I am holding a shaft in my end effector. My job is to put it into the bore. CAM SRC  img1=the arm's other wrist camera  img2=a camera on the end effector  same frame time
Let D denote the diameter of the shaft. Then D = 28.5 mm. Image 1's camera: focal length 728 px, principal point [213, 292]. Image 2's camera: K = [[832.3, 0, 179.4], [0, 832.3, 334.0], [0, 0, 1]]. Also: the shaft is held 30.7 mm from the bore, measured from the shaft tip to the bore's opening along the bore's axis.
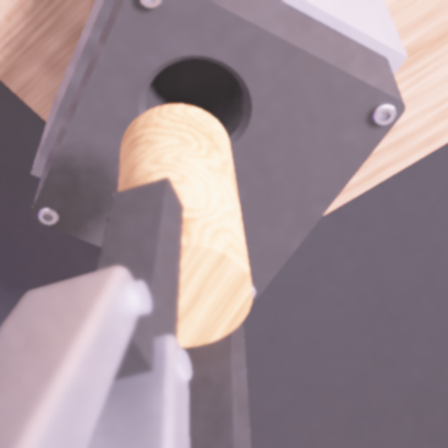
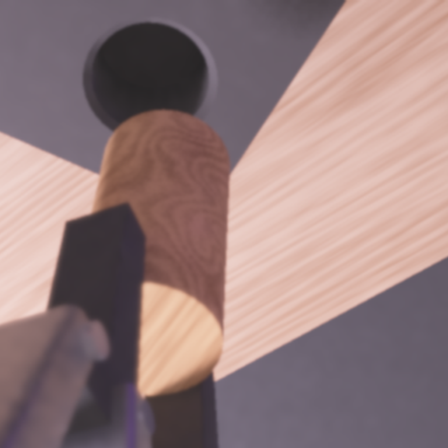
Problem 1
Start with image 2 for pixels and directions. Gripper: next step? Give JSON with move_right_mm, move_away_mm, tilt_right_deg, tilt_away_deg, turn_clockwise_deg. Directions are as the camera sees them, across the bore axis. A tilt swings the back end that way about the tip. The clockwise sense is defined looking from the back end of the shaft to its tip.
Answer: {"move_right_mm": -4.7, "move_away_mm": -4.2, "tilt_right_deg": 4, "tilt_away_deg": -2, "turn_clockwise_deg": 0}
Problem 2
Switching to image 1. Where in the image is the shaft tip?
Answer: [175, 154]
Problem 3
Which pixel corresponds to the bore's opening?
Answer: [195, 109]
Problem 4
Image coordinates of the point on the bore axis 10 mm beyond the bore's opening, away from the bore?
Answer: [194, 127]
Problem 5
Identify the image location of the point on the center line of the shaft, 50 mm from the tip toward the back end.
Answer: [182, 282]
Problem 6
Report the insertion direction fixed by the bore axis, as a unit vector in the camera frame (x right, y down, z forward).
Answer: [0.00, -0.69, 0.72]
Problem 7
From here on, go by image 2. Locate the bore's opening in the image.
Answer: [150, 83]
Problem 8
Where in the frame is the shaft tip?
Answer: [167, 166]
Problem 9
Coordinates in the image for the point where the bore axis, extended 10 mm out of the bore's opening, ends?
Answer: [149, 103]
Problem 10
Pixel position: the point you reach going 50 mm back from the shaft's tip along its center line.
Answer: [146, 322]
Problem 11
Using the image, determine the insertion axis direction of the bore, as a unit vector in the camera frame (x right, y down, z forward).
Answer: [0.00, -0.69, 0.72]
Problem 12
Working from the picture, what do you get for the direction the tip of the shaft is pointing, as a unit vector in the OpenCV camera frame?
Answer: [0.07, -0.71, 0.70]
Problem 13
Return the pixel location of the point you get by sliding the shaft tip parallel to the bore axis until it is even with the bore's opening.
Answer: [168, 99]
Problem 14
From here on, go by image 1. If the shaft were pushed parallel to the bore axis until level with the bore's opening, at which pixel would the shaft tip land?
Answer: [179, 95]
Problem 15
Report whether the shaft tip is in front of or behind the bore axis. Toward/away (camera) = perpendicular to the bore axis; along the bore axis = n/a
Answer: in front
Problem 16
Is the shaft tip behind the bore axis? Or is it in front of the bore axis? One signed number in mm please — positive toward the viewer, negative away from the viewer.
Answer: +4
